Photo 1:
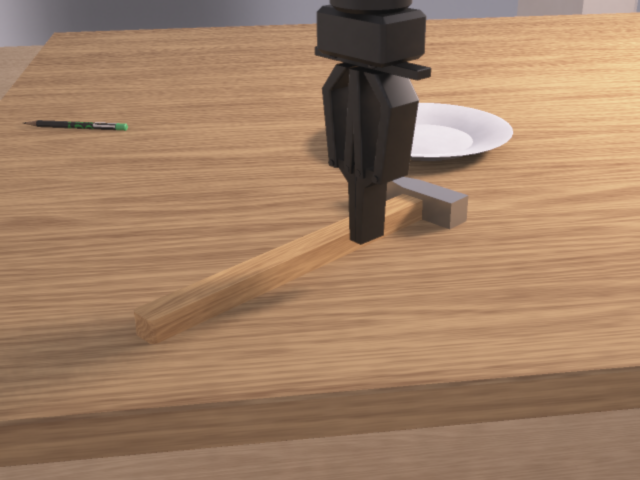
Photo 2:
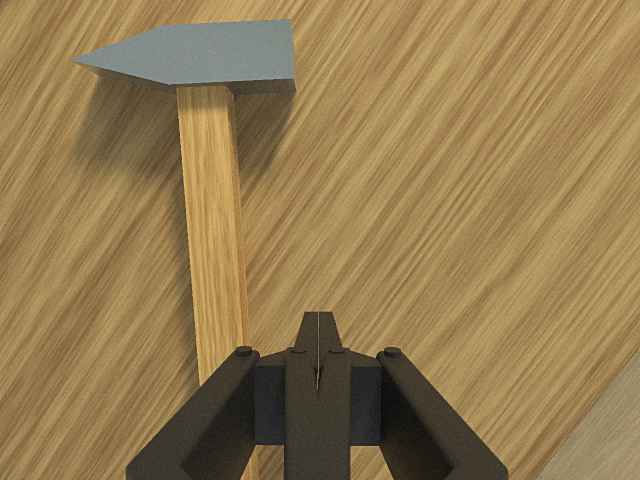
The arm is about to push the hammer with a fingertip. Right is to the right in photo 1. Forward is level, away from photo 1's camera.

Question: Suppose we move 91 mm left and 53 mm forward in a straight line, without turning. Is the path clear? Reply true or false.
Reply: true
